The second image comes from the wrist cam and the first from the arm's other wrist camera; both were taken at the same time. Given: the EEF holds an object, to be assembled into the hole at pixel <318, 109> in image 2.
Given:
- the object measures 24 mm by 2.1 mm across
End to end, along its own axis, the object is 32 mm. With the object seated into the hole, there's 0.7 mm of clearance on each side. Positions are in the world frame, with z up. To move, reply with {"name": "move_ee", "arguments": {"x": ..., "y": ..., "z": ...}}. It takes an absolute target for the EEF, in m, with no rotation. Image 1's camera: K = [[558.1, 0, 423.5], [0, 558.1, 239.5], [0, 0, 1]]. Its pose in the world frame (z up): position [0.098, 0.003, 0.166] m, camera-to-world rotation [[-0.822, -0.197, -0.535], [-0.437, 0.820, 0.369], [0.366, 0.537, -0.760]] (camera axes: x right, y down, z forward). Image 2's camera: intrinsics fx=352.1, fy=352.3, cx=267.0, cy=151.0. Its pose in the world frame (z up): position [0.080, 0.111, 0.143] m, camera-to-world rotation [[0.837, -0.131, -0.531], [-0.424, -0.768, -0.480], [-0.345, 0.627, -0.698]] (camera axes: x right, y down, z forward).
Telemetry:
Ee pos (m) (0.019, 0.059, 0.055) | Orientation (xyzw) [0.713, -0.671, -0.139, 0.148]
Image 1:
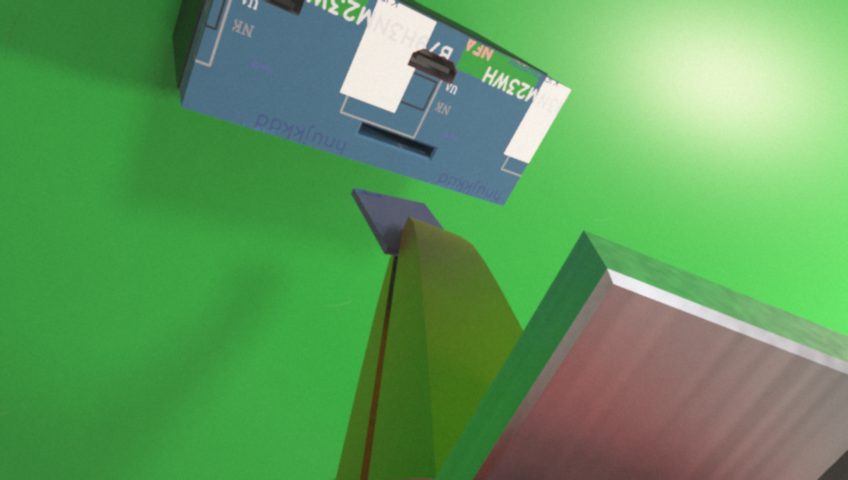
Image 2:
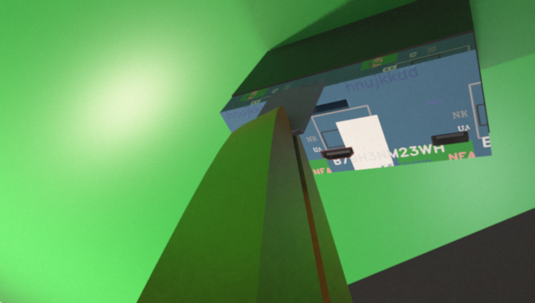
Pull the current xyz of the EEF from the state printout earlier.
(0.019, 0.059, 0.055)
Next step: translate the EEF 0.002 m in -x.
{"name": "move_ee", "arguments": {"x": 0.017, "y": 0.059, "z": 0.055}}
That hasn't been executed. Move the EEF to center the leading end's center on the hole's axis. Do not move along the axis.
{"name": "move_ee", "arguments": {"x": 0.020, "y": 0.044, "z": 0.055}}
